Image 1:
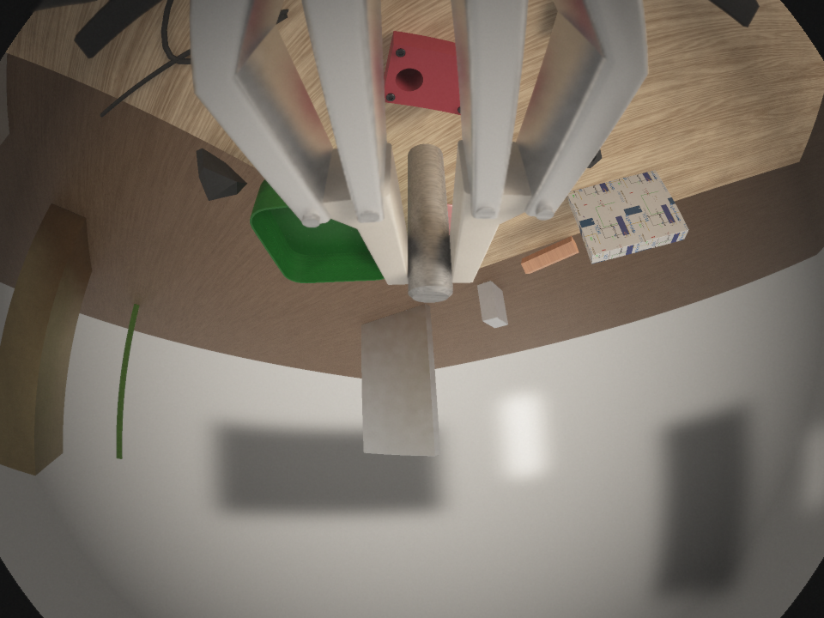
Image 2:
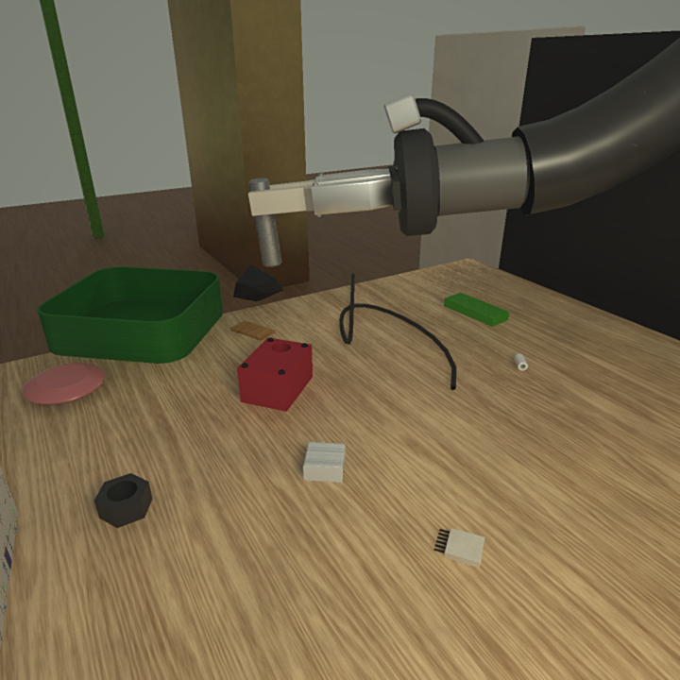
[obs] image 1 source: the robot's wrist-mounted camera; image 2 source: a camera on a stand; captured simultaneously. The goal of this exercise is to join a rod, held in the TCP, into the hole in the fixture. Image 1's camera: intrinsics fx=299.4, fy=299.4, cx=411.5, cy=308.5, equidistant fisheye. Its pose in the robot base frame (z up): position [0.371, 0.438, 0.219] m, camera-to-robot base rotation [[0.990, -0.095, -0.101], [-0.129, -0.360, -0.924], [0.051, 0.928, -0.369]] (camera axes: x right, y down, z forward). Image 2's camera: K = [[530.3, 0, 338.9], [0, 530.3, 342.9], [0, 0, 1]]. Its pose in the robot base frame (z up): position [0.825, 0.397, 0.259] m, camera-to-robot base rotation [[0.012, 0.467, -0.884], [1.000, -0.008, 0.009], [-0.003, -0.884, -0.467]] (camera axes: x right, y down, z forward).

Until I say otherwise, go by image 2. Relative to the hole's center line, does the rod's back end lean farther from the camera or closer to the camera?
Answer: farther

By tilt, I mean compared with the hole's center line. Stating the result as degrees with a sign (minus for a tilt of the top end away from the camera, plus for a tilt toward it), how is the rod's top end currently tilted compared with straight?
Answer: -4°

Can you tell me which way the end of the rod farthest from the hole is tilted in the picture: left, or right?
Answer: Left

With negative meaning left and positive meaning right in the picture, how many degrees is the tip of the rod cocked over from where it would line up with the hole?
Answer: 6°

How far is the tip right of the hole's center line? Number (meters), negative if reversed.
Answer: -0.0030

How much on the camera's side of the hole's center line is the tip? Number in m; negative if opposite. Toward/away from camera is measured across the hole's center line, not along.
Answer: 0.0032
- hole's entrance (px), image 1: (409, 80)
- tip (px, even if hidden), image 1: (425, 153)
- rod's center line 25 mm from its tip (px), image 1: (426, 192)
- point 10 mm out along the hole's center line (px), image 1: (410, 85)
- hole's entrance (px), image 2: (281, 347)
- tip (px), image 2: (272, 265)
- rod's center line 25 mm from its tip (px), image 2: (268, 237)
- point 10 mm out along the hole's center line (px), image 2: (280, 338)
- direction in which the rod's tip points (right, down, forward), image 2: [0.11, 0.90, 0.41]
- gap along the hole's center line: 0.0860 m
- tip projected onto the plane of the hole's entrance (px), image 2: (278, 349)
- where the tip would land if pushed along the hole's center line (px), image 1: (414, 82)

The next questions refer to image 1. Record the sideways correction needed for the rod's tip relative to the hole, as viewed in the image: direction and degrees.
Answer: Left, 3°
